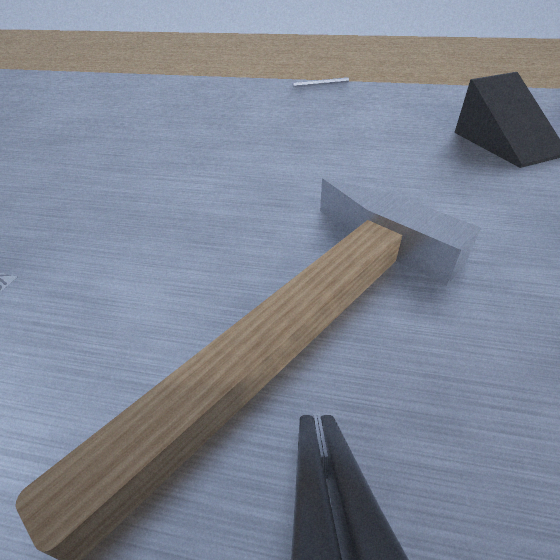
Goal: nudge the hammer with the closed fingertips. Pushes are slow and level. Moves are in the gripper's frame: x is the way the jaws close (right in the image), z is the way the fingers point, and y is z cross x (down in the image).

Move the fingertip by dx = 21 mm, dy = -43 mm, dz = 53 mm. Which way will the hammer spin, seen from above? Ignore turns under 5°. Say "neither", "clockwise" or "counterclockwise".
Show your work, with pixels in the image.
The push goes from (316, 422) to (350, 289).
In the image, it goes mostly up.
The center of mass is at (386, 239). Projected to the push's height, it's at (384, 248).
The push's line passes left of the center of mass.
Pushing up, left of the center of mass, turns it clockwise.
Answer: clockwise

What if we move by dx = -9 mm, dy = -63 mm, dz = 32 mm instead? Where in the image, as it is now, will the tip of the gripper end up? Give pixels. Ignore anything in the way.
(291, 248)

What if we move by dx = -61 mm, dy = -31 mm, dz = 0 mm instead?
(146, 339)
